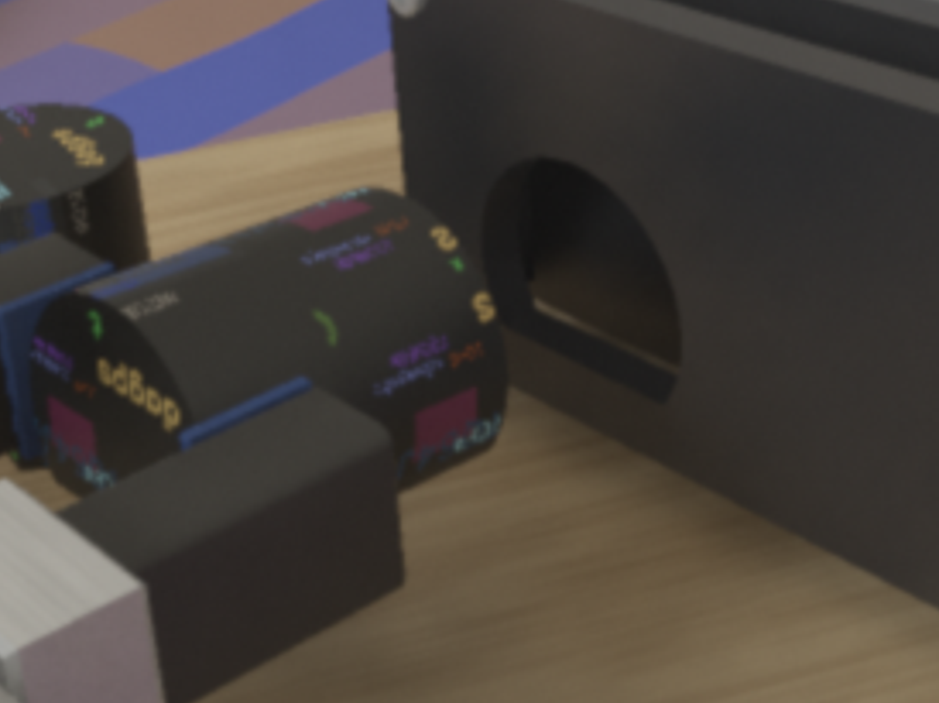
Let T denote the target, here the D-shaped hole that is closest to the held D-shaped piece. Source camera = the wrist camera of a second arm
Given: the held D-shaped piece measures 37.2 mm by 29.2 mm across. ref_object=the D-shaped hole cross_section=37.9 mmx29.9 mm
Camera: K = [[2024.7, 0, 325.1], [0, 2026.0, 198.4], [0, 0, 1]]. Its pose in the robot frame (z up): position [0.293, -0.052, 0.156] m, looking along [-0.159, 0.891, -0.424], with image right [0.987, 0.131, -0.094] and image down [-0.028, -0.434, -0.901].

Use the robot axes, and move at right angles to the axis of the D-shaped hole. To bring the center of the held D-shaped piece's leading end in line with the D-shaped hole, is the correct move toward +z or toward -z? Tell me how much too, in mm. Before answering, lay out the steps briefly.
Move toward the bottom of the picture ≈ 5.0 mm, along [0.41, -0.41, -0.81]
Move away from the viewer ≈ 3.7 mm, along [-0.58, 0.57, -0.58]
z: 5.0 × -0.81 + 3.7 × -0.58 = -6.2 mm
=> 6.2 mm -z

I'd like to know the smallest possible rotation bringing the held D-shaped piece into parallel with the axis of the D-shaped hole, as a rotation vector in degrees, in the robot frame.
[3, -3, -2]

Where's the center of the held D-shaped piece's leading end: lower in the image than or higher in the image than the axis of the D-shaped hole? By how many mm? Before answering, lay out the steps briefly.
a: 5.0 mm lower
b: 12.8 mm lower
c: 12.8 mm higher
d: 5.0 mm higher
Leading end at [403, 331], D-shaped hole at [576, 292]
Gap along the axis ≈ 29.2 mm
Pushed straight in, it lands at [574, 250]
Its miss has a component of 38.5 px toward the top of the picture
Scale that way ≈ 7.63 px/mm
Offset = 38.5 / 7.63 = 5.0 mm
=> d

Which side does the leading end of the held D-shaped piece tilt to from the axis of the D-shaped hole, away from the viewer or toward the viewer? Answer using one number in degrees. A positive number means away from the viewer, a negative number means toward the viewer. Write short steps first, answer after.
Leading end at [403, 331]
30 mm back along its center line: [207, 413]
If it were straight, that would be at [203, 425]
The difference has a component of 7.5 px toward the viewer
At about 3.8 px/mm, that's 7.5 / 3.8 = 2.0 mm
Its back end leans asin(2.0 / 30) = 4° that way, so its leading end points away from the viewer
=> 4

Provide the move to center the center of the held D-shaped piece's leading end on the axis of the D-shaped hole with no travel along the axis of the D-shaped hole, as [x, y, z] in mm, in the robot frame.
[0.0, 0.0, -6.2]

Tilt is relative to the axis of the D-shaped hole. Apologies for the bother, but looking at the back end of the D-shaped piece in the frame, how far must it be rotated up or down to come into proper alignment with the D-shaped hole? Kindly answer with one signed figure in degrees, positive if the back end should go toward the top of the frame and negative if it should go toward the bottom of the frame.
-2°

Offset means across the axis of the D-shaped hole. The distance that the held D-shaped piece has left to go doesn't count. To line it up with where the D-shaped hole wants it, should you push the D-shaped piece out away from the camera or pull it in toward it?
Push out

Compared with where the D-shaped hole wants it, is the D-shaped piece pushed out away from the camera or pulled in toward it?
Pulled in
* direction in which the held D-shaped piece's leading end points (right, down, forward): [0.77, -0.28, 0.57]
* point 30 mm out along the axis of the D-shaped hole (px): [401, 377]
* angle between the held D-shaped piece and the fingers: 4°
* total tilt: 4°
